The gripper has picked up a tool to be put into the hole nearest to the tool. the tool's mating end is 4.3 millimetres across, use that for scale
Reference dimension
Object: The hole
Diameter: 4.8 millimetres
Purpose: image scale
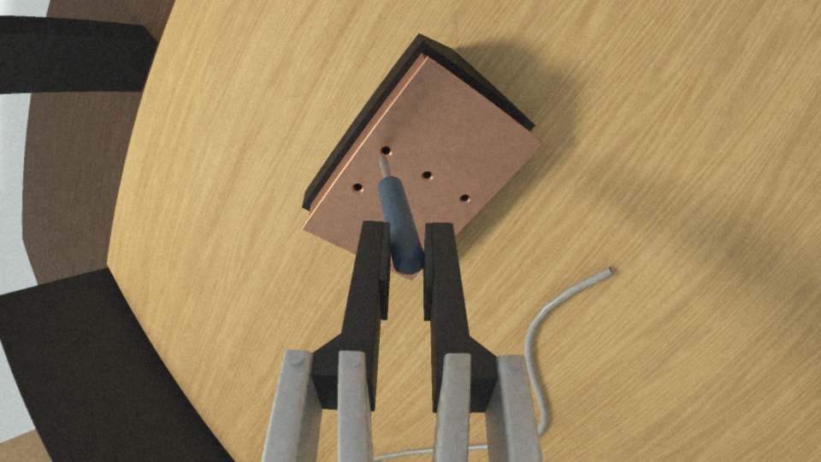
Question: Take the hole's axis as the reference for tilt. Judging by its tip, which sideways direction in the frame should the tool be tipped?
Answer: Right
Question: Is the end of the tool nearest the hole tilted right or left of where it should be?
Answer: left
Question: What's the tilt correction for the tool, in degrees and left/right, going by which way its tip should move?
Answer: 5° right
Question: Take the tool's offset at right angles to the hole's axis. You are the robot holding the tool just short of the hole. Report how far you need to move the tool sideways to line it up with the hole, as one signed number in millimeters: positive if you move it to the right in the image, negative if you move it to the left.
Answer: +2 mm
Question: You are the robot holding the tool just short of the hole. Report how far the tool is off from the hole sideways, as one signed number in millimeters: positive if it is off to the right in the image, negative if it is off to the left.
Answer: -2 mm
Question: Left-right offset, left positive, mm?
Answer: 2 mm
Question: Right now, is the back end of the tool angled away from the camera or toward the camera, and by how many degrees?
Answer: Toward the camera, 3 degrees
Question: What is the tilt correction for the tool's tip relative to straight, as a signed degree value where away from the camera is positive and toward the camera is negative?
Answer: -3°
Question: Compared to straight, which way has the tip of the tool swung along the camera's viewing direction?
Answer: Away from the camera
